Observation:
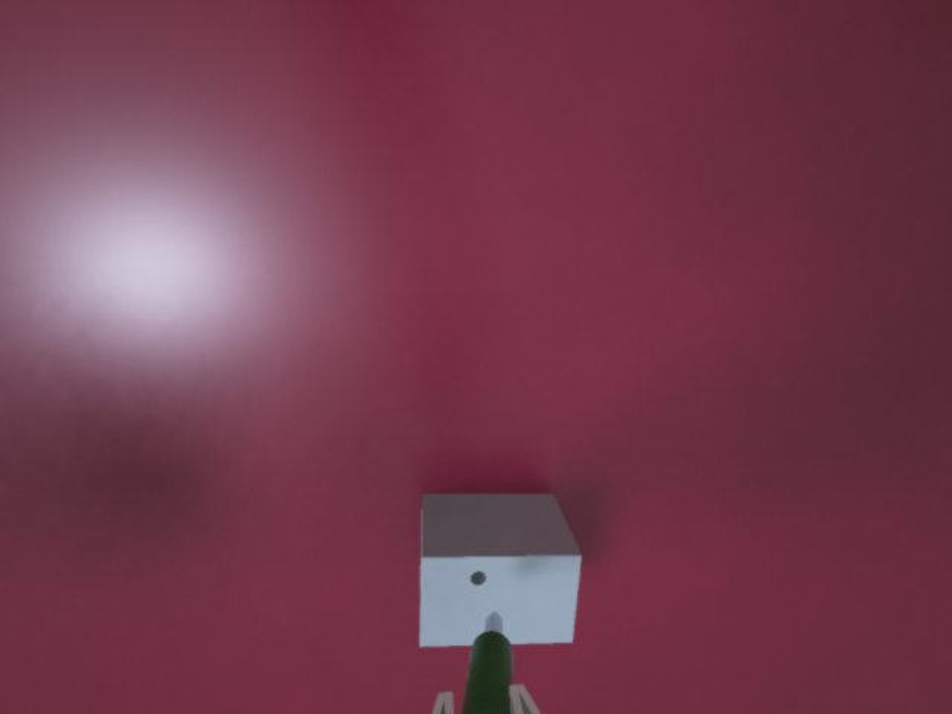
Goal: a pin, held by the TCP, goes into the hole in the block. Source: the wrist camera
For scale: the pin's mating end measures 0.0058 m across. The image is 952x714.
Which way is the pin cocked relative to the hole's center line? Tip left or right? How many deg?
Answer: right, 6 degrees
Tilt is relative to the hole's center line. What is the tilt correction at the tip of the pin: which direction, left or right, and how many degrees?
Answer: Left, 6°
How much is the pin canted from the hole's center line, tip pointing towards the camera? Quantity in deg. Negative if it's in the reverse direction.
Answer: -19
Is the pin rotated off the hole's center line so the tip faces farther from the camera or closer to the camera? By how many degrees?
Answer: farther, 19 degrees
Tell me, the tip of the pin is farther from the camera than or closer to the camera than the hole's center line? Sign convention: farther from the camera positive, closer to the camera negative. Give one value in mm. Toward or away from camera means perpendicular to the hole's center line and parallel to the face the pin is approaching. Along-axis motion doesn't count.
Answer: +0.6
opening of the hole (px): (478, 578)
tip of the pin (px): (495, 612)
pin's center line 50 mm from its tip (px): (488, 690)
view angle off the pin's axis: 21 degrees
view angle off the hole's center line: 37 degrees
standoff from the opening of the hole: 18.9 mm
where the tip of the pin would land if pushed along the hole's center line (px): (488, 577)
